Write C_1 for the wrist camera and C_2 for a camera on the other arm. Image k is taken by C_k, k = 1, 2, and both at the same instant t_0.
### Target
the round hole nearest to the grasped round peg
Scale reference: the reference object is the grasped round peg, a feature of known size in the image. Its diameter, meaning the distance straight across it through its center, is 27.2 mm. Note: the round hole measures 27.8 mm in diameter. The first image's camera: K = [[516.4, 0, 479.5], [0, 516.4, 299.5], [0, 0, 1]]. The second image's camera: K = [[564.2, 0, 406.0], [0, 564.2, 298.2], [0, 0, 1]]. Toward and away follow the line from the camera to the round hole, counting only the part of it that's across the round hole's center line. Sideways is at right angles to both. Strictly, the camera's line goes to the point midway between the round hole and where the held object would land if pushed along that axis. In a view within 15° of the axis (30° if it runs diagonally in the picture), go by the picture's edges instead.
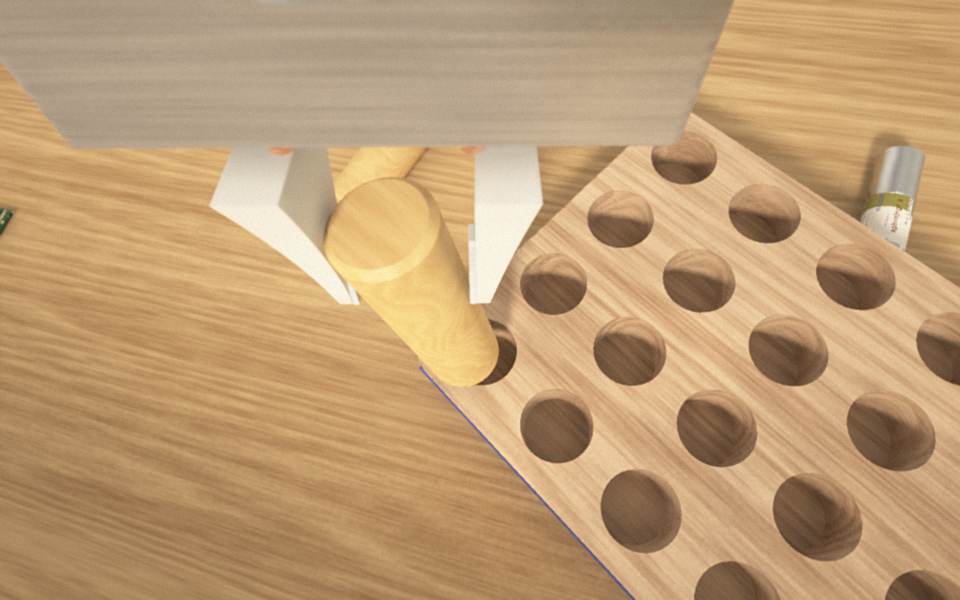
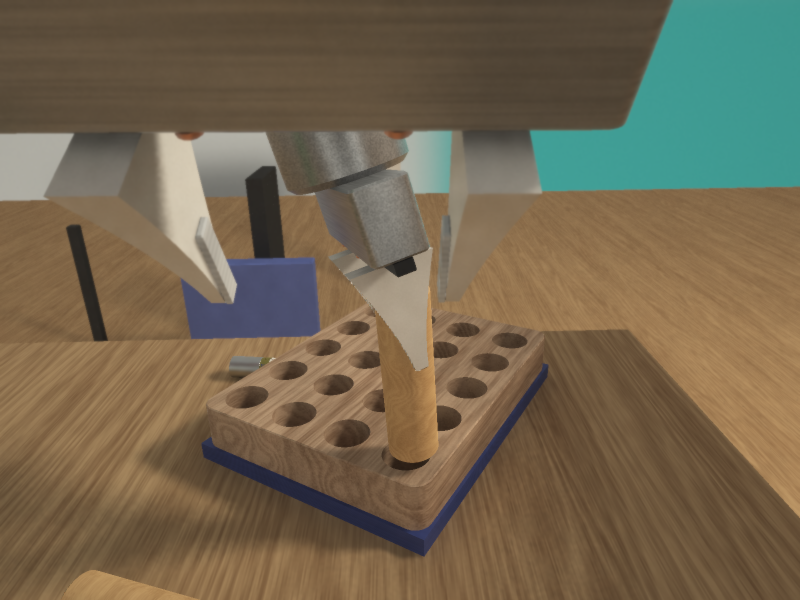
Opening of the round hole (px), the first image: (482, 351)
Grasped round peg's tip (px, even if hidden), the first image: (464, 353)
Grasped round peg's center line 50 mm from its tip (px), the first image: (432, 304)
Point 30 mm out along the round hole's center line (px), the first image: (471, 331)
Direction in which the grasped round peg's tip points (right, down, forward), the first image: [0.17, 0.39, 0.90]
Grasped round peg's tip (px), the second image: (413, 448)
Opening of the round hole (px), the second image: (406, 454)
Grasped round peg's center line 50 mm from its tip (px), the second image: (407, 371)
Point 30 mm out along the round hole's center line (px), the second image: (405, 408)
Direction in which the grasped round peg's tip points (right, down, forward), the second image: [0.07, 0.90, 0.43]
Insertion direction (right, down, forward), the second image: [0.01, 0.93, 0.38]
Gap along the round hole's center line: 8 mm
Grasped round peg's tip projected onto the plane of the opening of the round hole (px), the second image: (413, 459)
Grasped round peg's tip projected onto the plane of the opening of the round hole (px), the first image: (467, 358)
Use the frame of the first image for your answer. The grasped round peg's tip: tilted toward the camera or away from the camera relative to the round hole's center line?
Toward
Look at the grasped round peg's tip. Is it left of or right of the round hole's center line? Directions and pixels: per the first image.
Left
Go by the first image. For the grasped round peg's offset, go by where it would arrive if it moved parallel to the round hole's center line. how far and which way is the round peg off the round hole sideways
7 mm left
